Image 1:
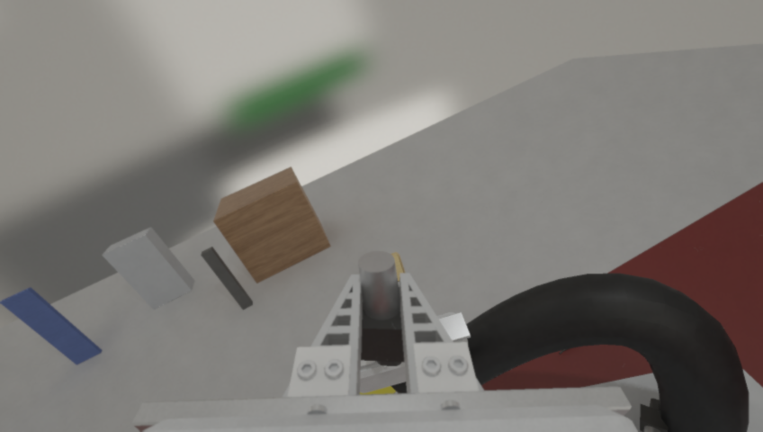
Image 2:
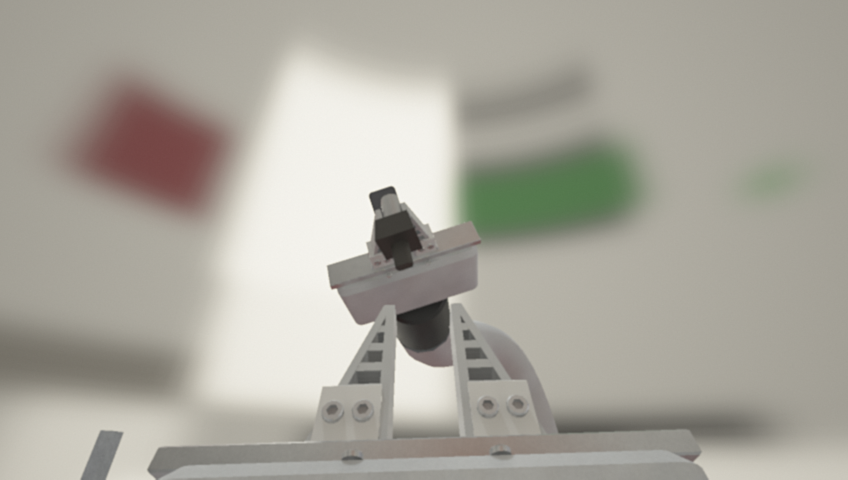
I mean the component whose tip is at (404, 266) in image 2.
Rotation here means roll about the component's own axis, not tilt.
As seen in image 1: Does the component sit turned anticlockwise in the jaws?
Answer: no
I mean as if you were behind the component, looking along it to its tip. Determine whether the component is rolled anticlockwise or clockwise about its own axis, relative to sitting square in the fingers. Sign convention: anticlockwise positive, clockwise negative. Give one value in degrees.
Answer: -7
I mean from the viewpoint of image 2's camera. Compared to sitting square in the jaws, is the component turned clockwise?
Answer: no
